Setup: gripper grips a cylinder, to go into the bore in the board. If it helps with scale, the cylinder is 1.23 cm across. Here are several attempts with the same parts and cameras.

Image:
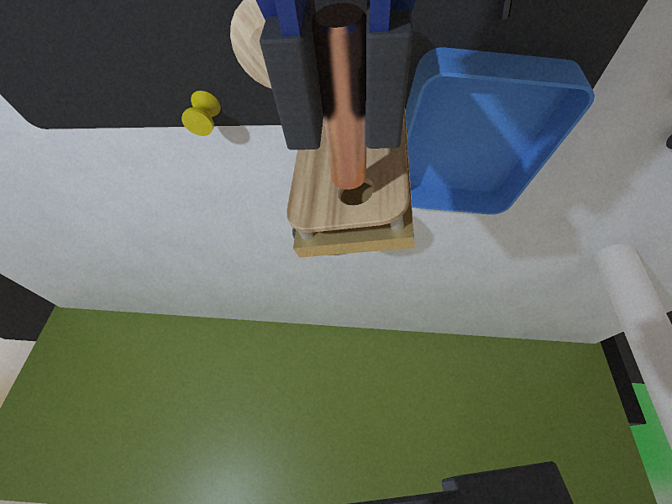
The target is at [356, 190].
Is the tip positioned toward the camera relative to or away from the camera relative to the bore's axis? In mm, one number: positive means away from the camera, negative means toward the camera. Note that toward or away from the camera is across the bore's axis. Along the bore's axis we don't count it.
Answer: -1.3
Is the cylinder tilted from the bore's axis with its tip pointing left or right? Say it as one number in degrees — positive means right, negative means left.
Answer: -10
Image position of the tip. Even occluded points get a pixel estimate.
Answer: [348, 177]

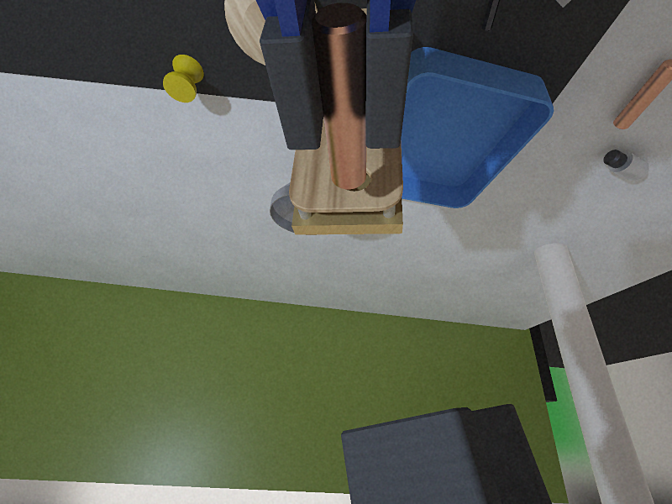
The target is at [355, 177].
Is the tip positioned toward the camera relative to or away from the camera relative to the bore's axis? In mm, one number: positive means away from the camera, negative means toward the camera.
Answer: -13.7
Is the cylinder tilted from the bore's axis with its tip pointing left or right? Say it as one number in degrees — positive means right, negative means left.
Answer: -2
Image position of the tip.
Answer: [348, 177]

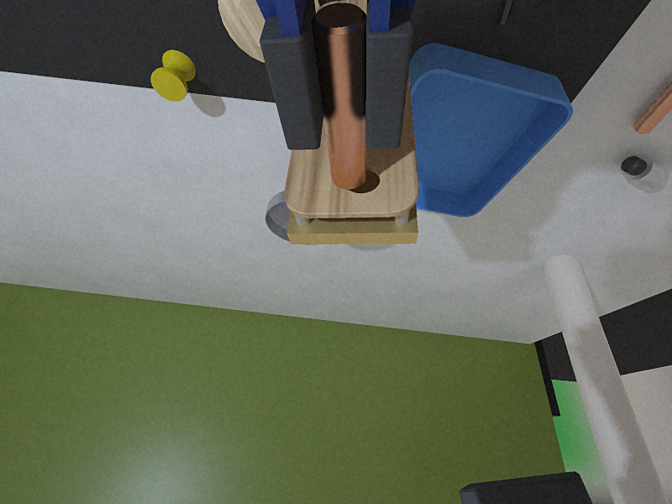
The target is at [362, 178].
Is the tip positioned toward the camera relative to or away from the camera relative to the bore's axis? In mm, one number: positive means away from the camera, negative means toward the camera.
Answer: 0.5
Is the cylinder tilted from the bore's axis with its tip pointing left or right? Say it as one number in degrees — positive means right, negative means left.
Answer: -2
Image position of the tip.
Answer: [348, 177]

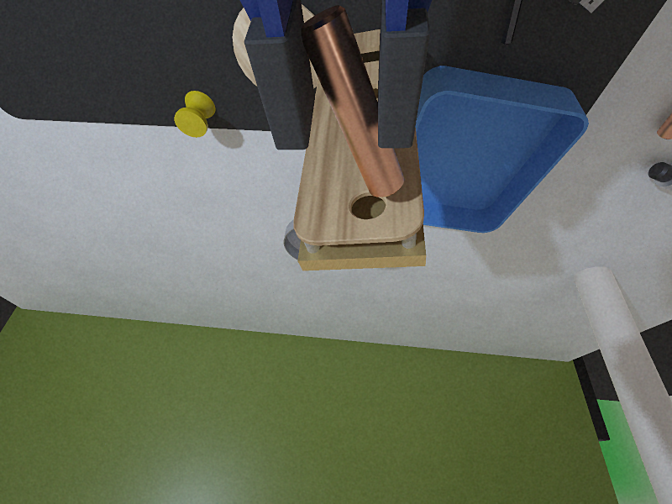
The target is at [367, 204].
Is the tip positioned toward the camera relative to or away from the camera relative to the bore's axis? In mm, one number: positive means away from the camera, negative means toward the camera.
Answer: -0.9
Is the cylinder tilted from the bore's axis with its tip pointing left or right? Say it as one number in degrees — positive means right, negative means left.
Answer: 13
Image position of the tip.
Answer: [387, 186]

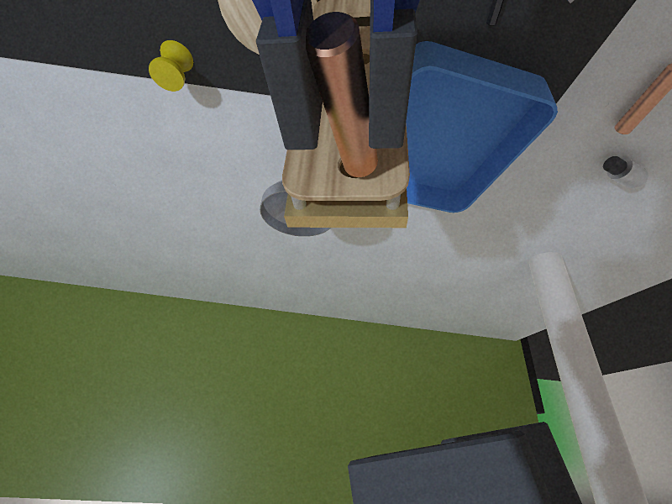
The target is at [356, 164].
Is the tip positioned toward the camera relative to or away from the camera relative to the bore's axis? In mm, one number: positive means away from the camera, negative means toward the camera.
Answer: -3.5
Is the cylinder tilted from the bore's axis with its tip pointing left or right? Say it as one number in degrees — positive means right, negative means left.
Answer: 7
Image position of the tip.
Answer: [360, 163]

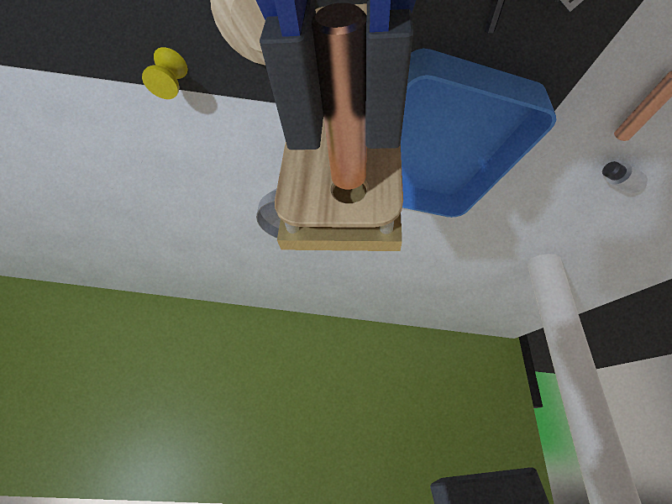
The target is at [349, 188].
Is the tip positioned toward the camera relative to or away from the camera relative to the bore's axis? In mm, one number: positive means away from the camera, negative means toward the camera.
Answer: 0.0
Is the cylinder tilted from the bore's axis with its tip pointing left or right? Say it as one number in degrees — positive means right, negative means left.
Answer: 0
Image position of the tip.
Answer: [348, 177]

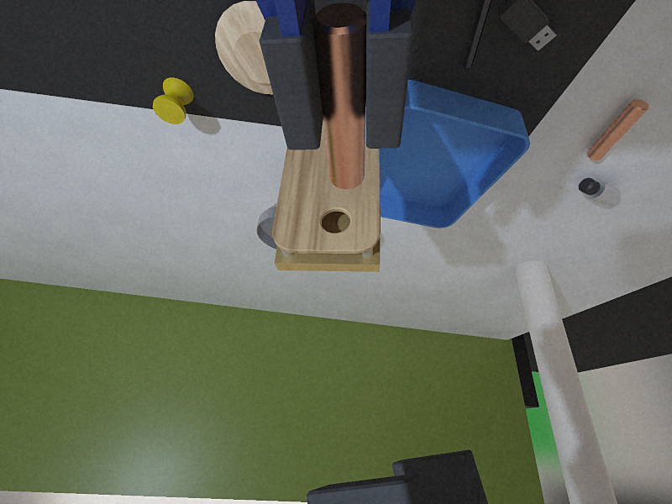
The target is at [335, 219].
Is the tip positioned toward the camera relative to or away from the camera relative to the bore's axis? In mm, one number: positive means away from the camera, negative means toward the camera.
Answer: -3.4
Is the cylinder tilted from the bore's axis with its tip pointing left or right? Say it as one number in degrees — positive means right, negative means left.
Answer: -1
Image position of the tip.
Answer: [346, 177]

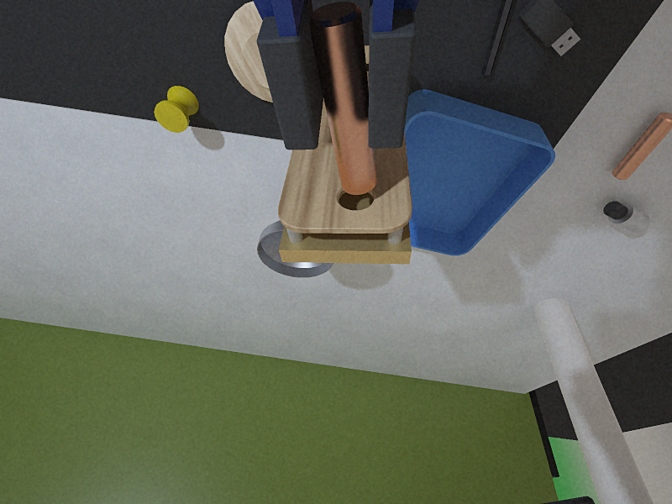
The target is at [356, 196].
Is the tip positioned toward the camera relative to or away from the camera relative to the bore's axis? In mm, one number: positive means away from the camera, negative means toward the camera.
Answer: 1.2
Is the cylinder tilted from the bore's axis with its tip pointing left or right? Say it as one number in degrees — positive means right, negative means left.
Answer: 6
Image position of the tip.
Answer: [359, 184]
